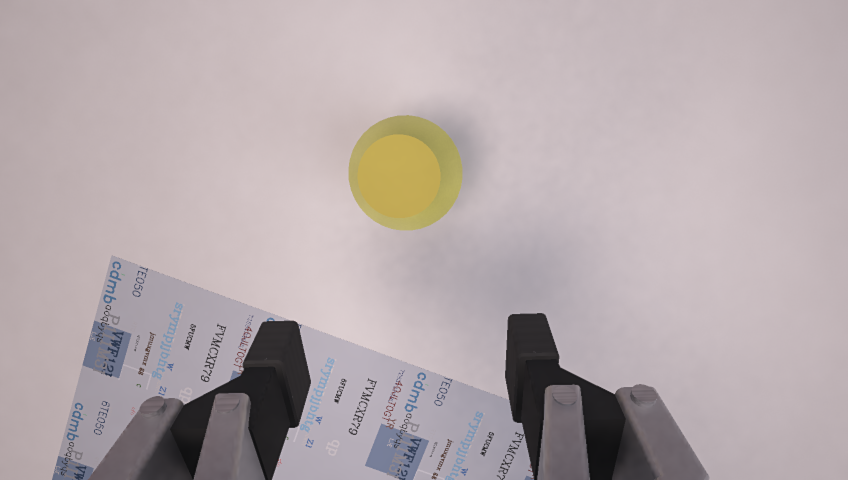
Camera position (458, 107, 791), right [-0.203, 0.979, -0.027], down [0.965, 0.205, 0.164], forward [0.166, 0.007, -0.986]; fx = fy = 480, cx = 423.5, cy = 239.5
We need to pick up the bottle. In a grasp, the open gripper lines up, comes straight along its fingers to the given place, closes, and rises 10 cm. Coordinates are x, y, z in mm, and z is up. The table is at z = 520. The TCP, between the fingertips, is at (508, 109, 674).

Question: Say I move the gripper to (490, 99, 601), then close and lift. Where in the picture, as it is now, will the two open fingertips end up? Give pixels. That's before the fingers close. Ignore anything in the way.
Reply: (336, 236) and (466, 232)

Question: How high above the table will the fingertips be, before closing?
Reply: 81 mm

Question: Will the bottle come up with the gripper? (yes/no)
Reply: no
